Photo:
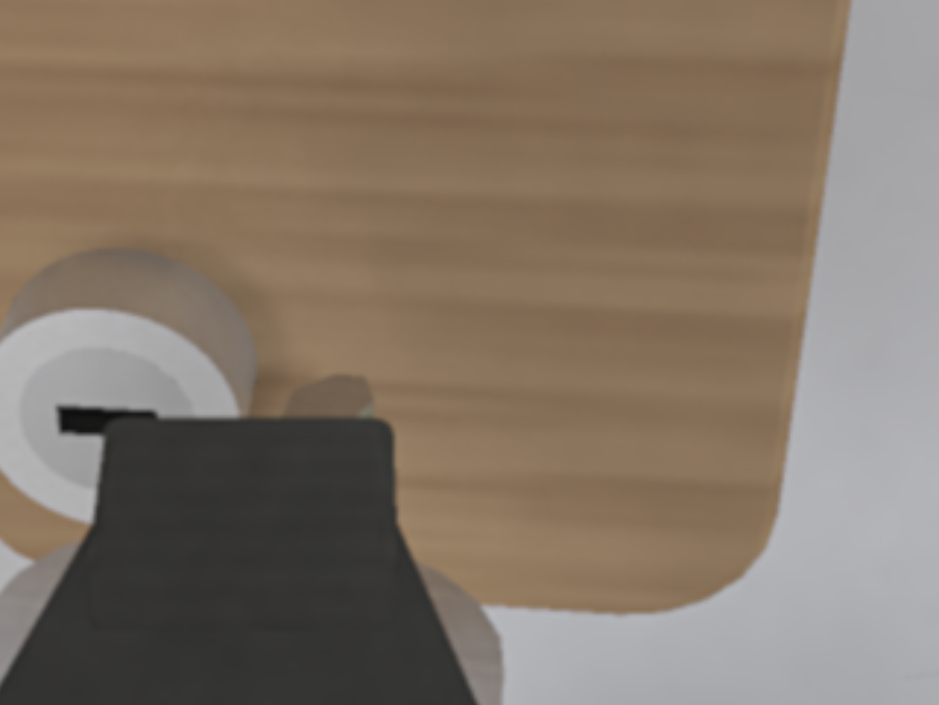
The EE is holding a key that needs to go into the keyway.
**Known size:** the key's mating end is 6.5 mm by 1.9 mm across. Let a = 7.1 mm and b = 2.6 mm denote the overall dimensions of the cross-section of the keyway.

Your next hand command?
Swing the key's rear end 7° right and 8° to the far side, pivoting on its leading end. Move the key 15 mm left and 9 mm to the far side. Then push it straight in.
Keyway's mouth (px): (107, 421)
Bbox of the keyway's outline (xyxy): [55, 404, 159, 439]
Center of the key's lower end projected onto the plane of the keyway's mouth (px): (352, 374)
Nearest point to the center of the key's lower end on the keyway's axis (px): (102, 435)
